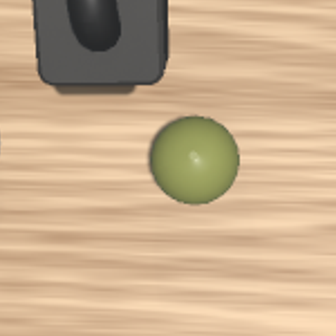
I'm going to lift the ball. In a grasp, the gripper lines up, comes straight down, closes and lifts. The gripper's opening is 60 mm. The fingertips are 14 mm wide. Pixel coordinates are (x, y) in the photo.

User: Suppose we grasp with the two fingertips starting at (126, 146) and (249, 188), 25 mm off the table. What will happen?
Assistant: It's held firmly, and lifts cleanly.
